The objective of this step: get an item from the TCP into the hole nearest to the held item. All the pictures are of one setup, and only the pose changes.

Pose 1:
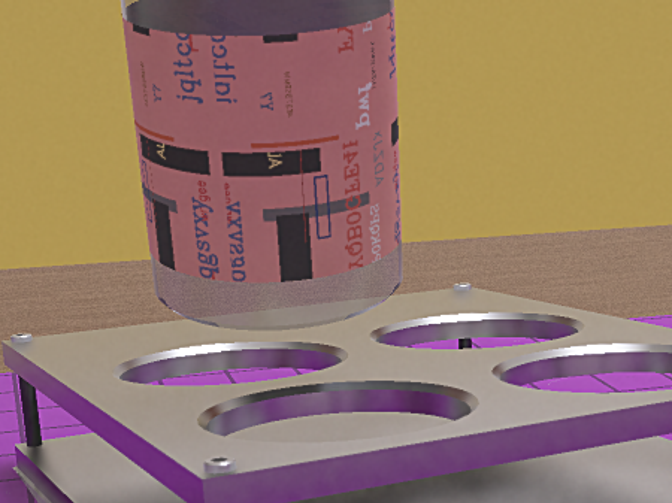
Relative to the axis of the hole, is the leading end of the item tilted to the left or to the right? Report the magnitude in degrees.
left, 1°
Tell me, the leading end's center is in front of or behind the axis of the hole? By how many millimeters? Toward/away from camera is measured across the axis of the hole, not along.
behind, 20.6 mm
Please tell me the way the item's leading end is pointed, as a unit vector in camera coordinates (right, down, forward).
[0.01, 0.88, 0.47]

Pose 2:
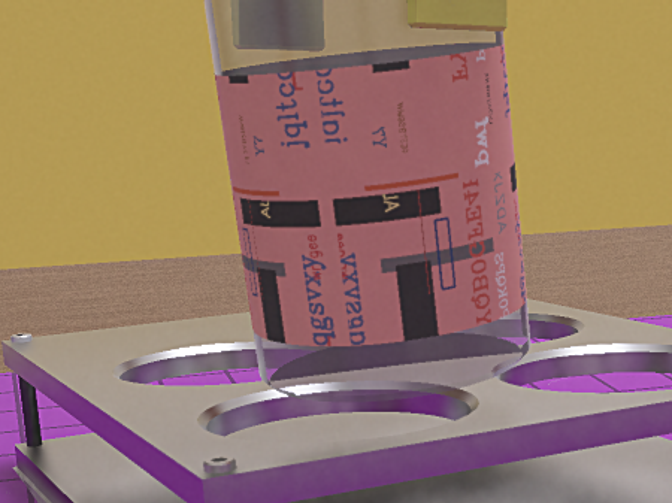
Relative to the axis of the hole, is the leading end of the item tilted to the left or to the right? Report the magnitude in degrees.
right, 3°
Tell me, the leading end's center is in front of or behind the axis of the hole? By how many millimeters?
in front, 18.8 mm
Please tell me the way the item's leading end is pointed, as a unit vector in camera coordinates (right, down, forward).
[0.10, 0.95, 0.31]
